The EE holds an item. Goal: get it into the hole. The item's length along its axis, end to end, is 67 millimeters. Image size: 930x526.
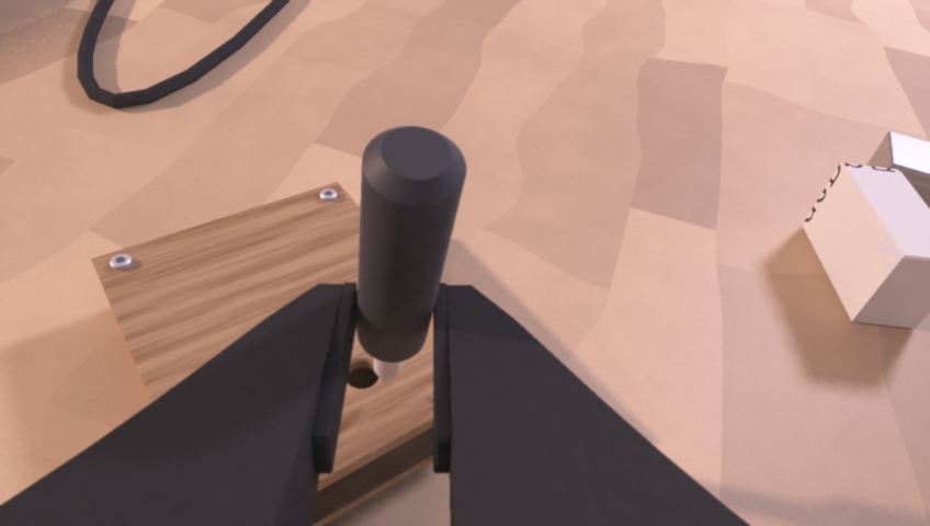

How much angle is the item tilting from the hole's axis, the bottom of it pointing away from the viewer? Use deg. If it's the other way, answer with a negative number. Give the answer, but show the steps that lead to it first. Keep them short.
Bottom at (385, 381)
50 mm back along its center line: (404, 239)
If it were straight, that would be at (389, 177)
The difference has a component of 53.3 px toward the viewer
At about 4.53 px/mm, that's 53.3 / 4.53 = 11.8 mm
Its top leans asin(11.8 / 50) = 14° that way, so its bottom points away from the viewer
Final answer: 14

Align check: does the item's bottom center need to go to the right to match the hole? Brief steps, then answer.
Bottom at (385, 381), hole at (362, 373)
Gap along the axis ≈ 4.1 mm
Pushed straight in, it lands at (384, 393)
Its miss has a component of 22.8 px to the right
Scale that way ≈ 4.89 px/mm
Offset = 22.8 / 4.89 = 4.7 mm
Final answer: no

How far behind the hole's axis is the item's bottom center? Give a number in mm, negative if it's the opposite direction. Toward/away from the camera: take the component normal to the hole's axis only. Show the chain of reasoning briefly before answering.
Bottom at (385, 381), hole at (362, 373)
Gap along the axis ≈ 4.1 mm
Pushed straight in, it lands at (384, 393)
Its miss has a component of 20.9 px toward the viewer
Scale that way ≈ 4.02 px/mm
Offset = 20.9 / 4.02 = 5.2 mm
Final answer: -5.2

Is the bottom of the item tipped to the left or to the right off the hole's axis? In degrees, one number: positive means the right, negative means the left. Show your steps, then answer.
Bottom at (385, 381)
50 mm back along its center line: (404, 239)
If it were straight, that would be at (389, 177)
The difference has a component of 12.9 px to the right
At about 7.23 px/mm, that's 12.9 / 7.23 = 1.8 mm
Its top leans asin(1.8 / 50) = 2° that way, so its bottom points to the left
Final answer: -2

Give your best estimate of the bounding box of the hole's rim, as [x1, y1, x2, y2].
[344, 359, 379, 387]

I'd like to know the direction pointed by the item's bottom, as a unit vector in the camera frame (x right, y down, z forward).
[-0.15, 0.54, 0.83]

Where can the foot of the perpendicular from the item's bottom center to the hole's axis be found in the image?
(361, 361)
